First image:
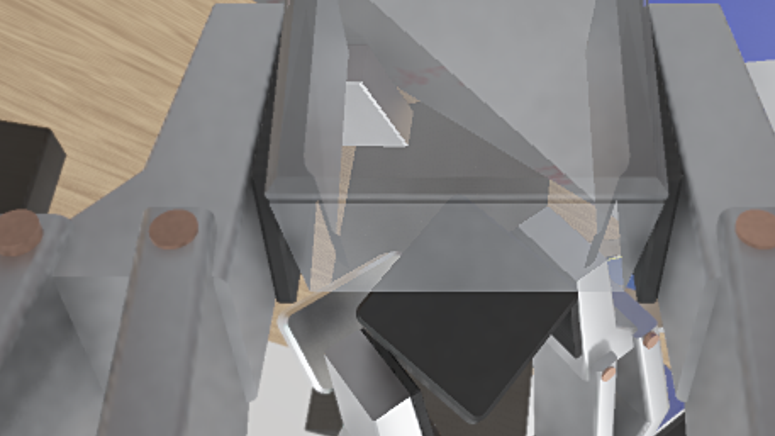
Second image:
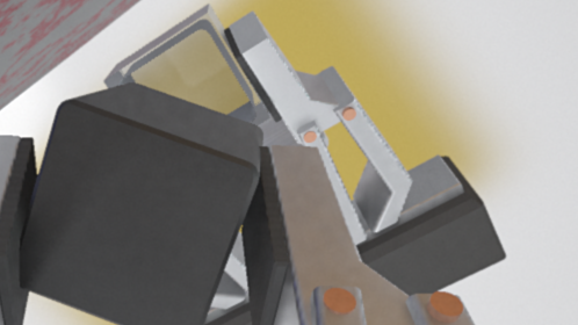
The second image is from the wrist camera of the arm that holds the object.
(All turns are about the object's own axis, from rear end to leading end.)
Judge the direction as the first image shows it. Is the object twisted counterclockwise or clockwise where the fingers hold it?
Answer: Counterclockwise
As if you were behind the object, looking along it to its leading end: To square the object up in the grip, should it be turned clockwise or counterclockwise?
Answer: Counterclockwise
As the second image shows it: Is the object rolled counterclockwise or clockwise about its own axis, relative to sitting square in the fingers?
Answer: Clockwise
